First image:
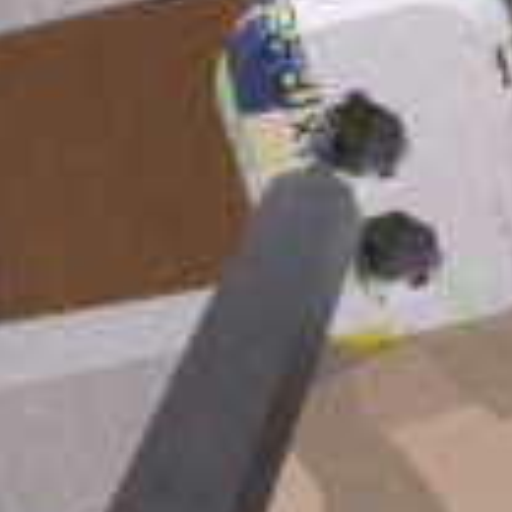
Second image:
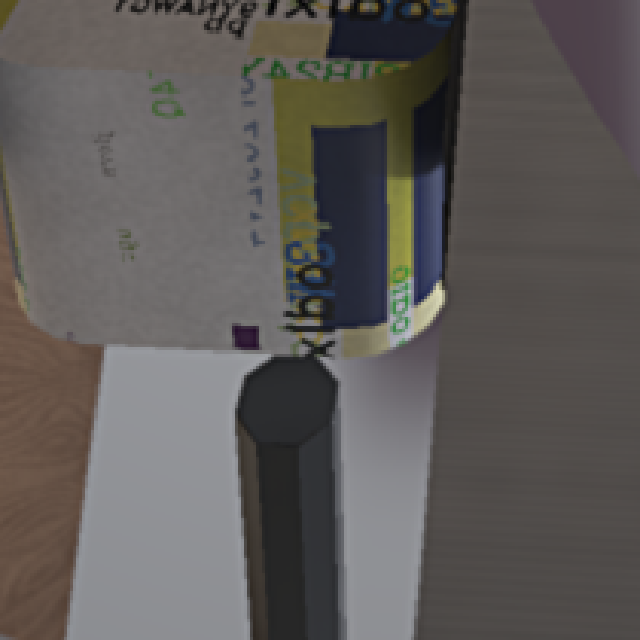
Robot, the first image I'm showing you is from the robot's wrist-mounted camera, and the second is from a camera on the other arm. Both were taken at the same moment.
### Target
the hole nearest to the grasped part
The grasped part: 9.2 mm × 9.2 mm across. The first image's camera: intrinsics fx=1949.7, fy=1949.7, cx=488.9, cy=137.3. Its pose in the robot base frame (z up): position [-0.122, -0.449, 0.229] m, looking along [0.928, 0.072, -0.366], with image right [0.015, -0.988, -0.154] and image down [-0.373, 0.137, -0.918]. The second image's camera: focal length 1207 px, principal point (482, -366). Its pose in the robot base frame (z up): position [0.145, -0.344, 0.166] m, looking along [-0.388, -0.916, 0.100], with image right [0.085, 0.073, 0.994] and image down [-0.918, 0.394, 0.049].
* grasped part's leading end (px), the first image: (309, 216)
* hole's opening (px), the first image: (359, 147)
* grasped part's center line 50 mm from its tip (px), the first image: (192, 497)
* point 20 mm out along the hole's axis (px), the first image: (338, 221)
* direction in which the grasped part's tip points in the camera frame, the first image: [0.06, -0.32, 0.94]
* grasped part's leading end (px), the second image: (287, 396)
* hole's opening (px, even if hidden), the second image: (290, 243)
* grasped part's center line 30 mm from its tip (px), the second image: (298, 604)
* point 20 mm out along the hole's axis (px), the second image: (298, 392)
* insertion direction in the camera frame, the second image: [0.02, -0.92, -0.39]
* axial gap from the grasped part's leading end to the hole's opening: 16 mm
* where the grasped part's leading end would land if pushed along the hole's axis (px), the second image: (280, 274)
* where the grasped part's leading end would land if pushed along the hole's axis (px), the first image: (328, 157)
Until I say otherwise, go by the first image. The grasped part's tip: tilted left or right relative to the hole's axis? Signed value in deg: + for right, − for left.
+2
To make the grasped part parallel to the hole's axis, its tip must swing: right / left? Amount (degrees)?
left, 2 degrees
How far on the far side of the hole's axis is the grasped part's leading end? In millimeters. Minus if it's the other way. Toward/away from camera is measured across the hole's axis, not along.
+2
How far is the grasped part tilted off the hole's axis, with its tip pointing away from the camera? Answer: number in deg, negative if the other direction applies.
-1
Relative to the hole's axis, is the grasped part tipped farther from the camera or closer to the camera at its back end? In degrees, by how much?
farther, 1 degree
